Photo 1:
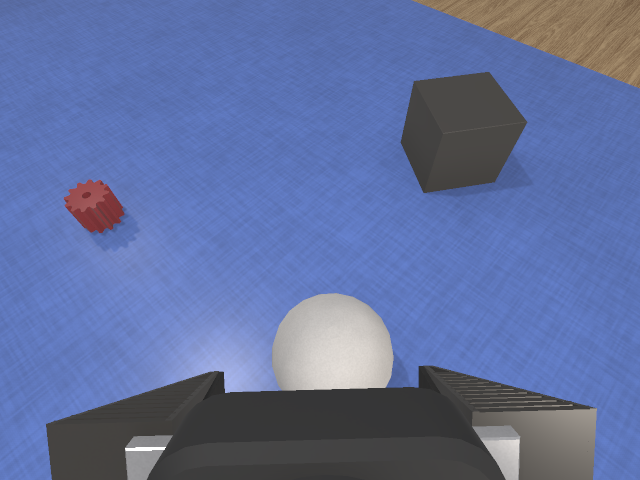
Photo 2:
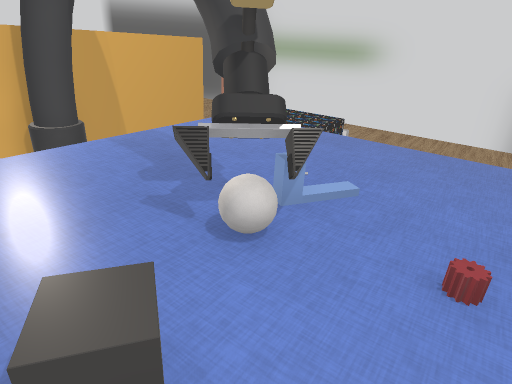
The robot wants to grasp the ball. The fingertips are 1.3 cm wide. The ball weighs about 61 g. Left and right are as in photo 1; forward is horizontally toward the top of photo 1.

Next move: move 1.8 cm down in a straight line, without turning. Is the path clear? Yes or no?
No
